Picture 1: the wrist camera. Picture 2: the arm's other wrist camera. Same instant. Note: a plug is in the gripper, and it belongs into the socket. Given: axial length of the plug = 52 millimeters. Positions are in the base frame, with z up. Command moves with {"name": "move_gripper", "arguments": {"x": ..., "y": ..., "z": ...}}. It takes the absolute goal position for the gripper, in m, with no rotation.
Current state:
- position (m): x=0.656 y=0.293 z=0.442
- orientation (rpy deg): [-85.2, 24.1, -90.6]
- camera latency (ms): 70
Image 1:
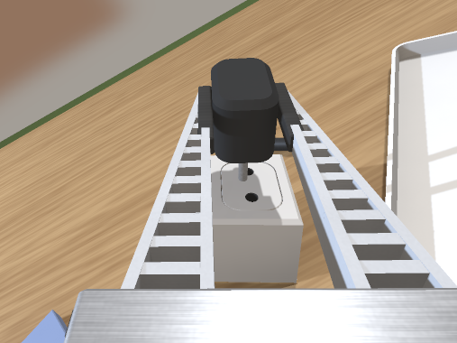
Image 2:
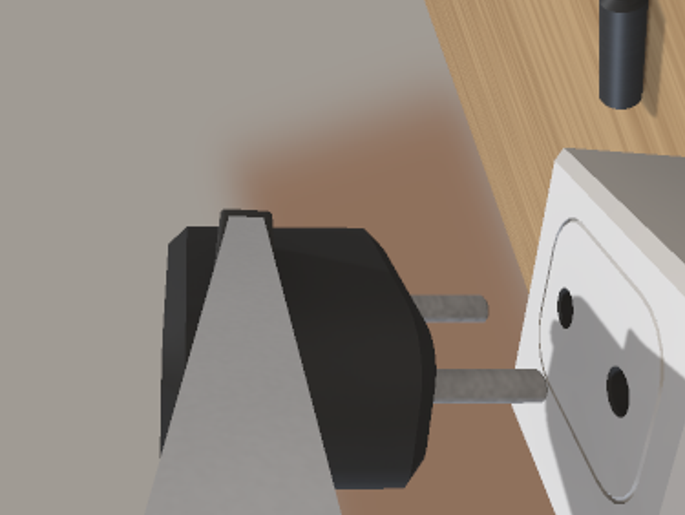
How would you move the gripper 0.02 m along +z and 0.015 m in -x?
{"name": "move_gripper", "arguments": {"x": 0.641, "y": 0.293, "z": 0.462}}
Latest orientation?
[-85.2, 24.1, -90.6]
